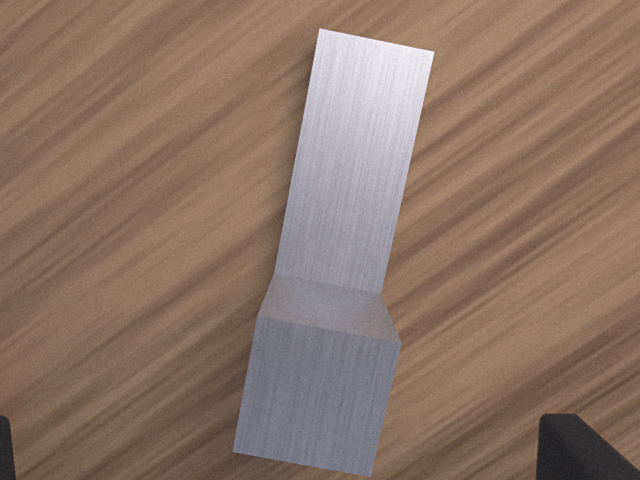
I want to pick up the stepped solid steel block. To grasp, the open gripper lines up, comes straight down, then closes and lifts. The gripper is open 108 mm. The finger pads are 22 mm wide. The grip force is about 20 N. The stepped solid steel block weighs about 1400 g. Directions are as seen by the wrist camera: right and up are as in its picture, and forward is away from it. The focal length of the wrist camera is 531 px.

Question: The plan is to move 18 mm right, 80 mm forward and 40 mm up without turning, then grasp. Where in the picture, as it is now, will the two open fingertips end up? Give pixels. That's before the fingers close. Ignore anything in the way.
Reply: (193, 256) and (494, 255)

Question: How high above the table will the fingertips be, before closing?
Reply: 25 mm

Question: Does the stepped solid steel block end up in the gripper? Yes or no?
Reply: No
